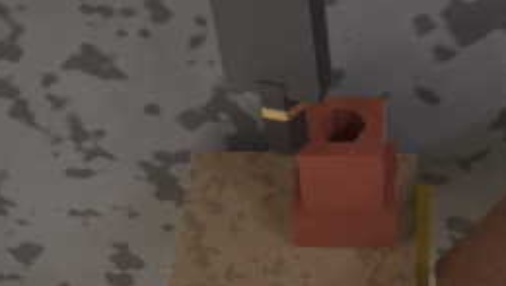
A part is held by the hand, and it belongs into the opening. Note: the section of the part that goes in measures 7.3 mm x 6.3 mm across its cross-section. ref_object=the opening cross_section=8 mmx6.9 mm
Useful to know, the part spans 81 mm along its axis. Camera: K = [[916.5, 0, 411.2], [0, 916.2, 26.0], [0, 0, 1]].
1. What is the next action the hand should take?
Roll the part 13° counterclockwise, as seen from its tail end. Move the part 8.8 mm right and 3.1 mm to the far side. Then slide it straight in.

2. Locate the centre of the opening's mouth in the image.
(341, 125)

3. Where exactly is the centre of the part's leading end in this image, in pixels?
(287, 139)

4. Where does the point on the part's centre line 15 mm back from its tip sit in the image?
(278, 74)

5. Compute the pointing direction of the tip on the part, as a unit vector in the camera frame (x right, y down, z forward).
[-0.01, 0.71, 0.70]

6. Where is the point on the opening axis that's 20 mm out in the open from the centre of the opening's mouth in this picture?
(335, 38)

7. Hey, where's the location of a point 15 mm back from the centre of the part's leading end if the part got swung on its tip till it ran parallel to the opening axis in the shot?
(278, 74)

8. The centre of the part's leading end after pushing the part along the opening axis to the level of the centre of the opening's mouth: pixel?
(288, 147)

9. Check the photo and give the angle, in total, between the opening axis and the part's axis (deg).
0°
